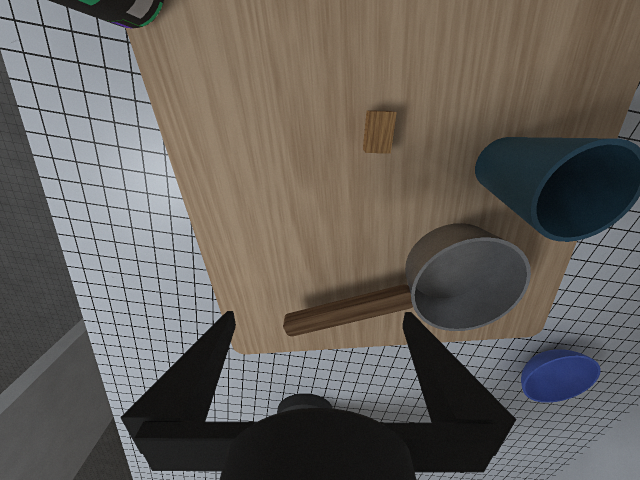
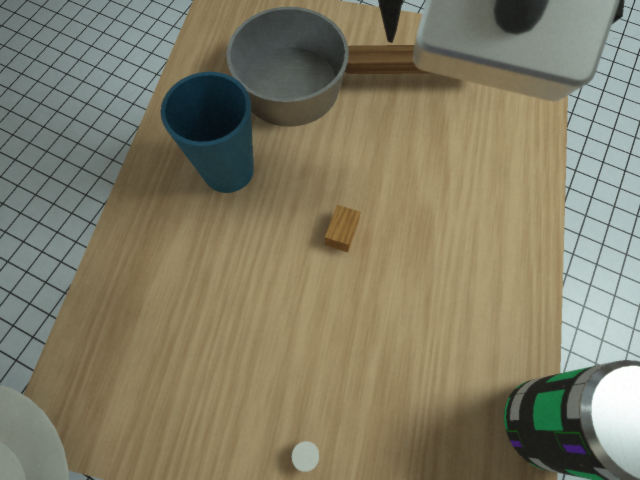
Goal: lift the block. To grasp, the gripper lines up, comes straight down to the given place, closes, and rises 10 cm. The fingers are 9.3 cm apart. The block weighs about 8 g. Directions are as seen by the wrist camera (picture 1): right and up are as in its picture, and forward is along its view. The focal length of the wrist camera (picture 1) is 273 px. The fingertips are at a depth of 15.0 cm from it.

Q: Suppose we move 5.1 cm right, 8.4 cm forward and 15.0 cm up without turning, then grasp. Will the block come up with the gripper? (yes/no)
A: yes
